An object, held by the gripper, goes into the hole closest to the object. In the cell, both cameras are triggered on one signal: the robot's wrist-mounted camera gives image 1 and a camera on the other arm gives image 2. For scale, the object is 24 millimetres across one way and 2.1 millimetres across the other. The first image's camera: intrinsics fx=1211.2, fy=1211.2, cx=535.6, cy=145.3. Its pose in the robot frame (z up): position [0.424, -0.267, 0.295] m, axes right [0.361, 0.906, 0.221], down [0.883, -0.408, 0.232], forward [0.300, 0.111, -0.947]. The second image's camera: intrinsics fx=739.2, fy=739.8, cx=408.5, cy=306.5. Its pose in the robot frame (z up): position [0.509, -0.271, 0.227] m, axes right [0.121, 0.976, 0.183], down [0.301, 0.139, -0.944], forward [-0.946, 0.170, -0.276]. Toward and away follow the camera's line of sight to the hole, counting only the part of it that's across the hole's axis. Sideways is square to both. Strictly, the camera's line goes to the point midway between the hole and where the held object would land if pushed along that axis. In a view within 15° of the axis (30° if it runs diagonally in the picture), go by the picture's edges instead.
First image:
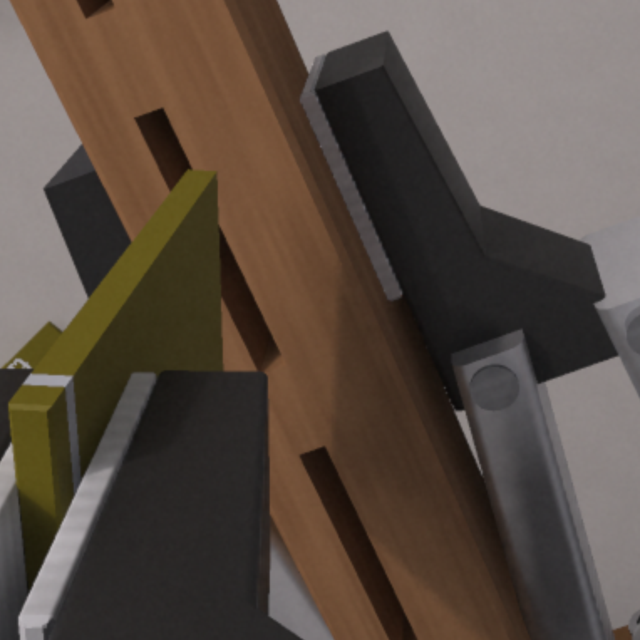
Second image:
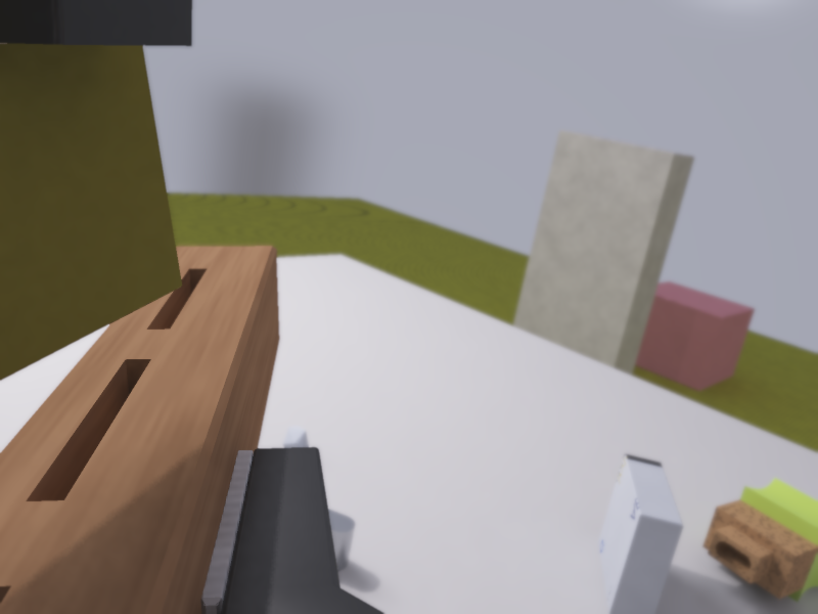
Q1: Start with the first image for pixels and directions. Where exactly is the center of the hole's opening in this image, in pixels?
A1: (213, 246)

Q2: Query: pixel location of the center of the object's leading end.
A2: (208, 317)

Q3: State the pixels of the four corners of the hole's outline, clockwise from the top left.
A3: (133, 117), (163, 107), (286, 365), (259, 375)

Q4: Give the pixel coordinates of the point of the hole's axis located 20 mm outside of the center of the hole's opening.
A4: (159, 364)

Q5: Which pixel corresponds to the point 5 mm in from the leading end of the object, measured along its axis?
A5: (190, 349)

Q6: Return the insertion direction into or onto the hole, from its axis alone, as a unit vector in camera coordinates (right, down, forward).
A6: [-0.08, -0.31, 0.95]

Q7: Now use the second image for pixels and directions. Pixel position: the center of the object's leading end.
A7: (78, 335)

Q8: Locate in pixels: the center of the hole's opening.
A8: (100, 416)

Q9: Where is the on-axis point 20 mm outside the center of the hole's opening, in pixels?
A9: (70, 169)

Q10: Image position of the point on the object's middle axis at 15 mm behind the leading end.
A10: (34, 130)

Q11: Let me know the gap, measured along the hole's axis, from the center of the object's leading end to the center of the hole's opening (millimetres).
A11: 8.1

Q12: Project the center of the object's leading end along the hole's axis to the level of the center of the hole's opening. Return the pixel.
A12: (90, 431)

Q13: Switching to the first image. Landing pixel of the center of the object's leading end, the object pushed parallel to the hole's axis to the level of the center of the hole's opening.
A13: (226, 273)

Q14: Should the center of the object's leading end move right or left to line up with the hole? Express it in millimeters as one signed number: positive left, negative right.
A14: 1.8

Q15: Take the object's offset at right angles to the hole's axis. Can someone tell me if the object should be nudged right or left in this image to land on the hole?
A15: It should be nudged left.

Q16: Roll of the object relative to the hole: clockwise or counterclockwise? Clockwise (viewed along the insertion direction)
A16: clockwise

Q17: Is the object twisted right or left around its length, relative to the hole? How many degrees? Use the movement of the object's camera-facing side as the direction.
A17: 23° right

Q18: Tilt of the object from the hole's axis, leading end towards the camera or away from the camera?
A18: towards

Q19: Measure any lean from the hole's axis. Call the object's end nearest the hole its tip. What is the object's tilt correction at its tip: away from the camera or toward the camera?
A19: The tip needs 3° away from the camera.

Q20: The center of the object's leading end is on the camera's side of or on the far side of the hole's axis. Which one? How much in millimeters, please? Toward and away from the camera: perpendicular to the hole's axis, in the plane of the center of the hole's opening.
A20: 1.8 mm to the far side

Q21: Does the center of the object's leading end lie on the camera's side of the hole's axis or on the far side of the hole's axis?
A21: far side

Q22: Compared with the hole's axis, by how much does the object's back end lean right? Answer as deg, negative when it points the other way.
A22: -3

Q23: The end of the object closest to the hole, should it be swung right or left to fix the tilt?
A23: It should be swung left.
